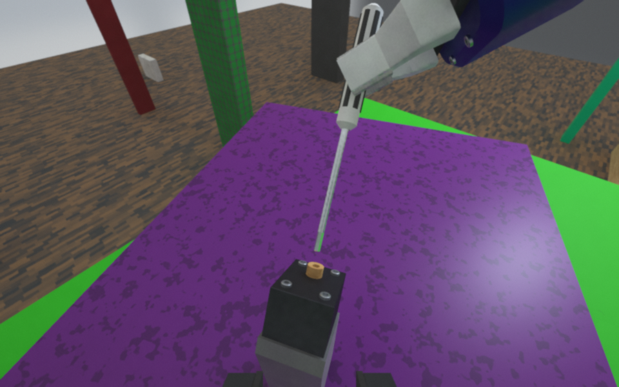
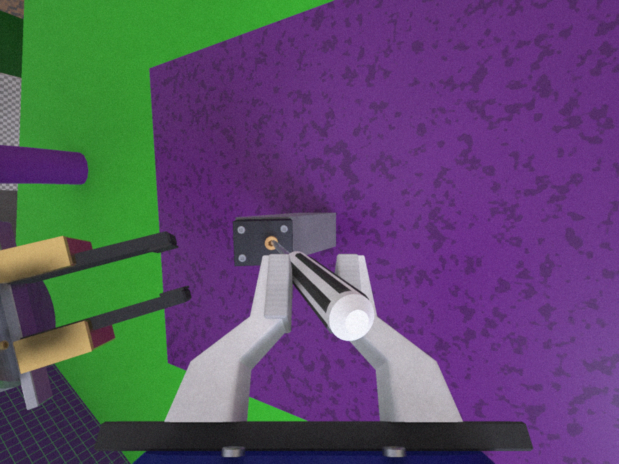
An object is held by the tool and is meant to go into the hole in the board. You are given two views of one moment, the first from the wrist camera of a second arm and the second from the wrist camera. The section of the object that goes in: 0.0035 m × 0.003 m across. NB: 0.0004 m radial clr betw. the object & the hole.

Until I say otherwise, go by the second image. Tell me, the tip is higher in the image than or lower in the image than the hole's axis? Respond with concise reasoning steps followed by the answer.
Tip at [273, 242], hole at [271, 243]
Gap along the axis ≈ 7.1 mm
Pushed straight in, it lands at [273, 241]
Its miss has a component of 2.3 px up in the image
Scale that way ≈ 1.55 px/mm
Offset = 2.3 / 1.55 = 1.5 mm
=> Higher
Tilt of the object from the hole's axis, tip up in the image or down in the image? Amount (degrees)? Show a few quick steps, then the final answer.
Tip at [273, 242]
50 mm back along its center line: [288, 257]
If it were straight, that would be at [272, 257]
The difference has a component of 0.5 px down in the image
At about 2.16 px/mm, that's 0.5 / 2.16 = 0.2 mm
Its tail end leans asin(0.2 / 50) = 0° that way
=> 0°
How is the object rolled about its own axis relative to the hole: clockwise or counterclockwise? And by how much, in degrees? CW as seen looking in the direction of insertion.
Unclear from this view: somewhere between 20° clockwise and 23° counterclockwise. A closer look or another angle would help.
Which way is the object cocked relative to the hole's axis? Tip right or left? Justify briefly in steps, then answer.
Tip at [273, 242]
50 mm back along its center line: [288, 257]
If it were straight, that would be at [272, 257]
The difference has a component of 16.4 px right
At about 2.2 px/mm, that's 16.4 / 2.2 = 7.5 mm
Its tail end leans asin(7.5 / 50) = 9° that way, so its tip points left
=> Left
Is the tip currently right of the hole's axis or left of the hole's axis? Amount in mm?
1.5 mm right
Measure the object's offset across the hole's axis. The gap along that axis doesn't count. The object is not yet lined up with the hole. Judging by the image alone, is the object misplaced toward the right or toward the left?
Toward the right
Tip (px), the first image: [316, 250]
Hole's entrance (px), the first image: [315, 265]
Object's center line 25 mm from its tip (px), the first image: [327, 203]
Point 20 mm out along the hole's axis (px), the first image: [323, 228]
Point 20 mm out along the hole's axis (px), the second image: [270, 248]
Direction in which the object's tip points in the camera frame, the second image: [-0.26, -0.11, 0.96]
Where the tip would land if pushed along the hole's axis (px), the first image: [313, 263]
